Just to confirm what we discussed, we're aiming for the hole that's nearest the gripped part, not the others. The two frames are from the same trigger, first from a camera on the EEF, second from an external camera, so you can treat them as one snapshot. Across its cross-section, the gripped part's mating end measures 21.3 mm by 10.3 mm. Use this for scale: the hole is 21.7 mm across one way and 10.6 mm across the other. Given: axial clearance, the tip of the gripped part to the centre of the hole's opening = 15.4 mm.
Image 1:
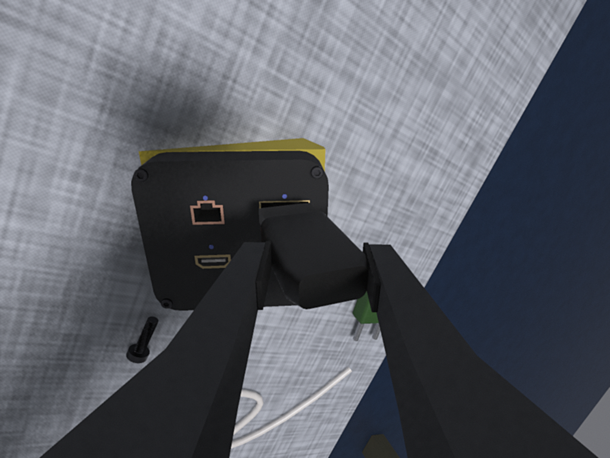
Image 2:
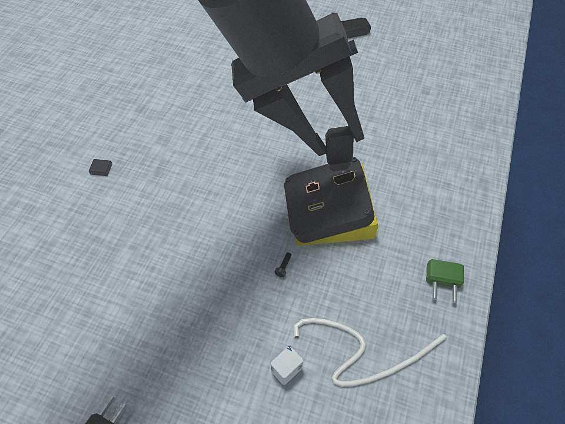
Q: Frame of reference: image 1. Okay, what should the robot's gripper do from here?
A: Swing the gripped part's tail end 14° left, pivoting on its leading end. Move the gripped part 4.6 mm away from the camera. Then guide it straight in.
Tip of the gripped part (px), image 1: (284, 217)
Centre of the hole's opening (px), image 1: (284, 212)
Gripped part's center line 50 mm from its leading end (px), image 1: (330, 282)
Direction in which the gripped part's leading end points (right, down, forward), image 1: [-0.32, -0.41, 0.86]
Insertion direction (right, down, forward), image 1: [-0.08, -0.43, 0.90]
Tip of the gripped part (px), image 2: (339, 166)
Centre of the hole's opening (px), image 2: (344, 178)
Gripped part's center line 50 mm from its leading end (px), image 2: (339, 133)
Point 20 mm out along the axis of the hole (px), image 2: (339, 167)
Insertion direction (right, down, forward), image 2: [0.33, 0.48, 0.81]
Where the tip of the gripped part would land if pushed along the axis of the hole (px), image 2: (343, 174)
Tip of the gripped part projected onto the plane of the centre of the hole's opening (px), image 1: (283, 203)

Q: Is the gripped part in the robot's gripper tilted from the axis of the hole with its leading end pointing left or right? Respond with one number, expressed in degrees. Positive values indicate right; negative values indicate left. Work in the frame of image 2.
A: -13

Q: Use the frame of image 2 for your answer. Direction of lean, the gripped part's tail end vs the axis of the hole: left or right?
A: Right
